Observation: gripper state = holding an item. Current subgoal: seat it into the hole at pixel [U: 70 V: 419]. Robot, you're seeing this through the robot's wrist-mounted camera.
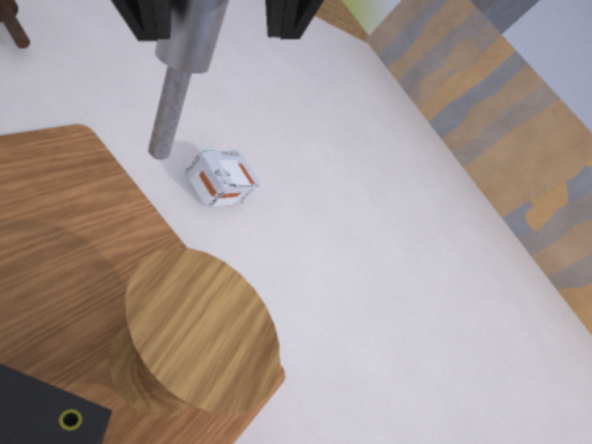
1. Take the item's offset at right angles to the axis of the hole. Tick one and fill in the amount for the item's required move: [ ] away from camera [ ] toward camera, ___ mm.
Toward camera, 10 mm

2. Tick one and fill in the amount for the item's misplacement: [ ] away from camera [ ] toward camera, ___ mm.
Away from camera, 10 mm
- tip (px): (158, 155)
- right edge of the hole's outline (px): (78, 420)
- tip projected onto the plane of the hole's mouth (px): (98, 391)

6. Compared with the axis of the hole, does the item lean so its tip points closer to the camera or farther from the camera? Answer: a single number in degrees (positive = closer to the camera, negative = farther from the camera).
0
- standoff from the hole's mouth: 85 mm
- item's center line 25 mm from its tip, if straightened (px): (193, 13)
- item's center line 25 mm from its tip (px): (193, 13)
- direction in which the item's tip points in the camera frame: [-0.30, 0.69, 0.65]
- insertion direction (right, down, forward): [-0.30, 0.69, 0.65]
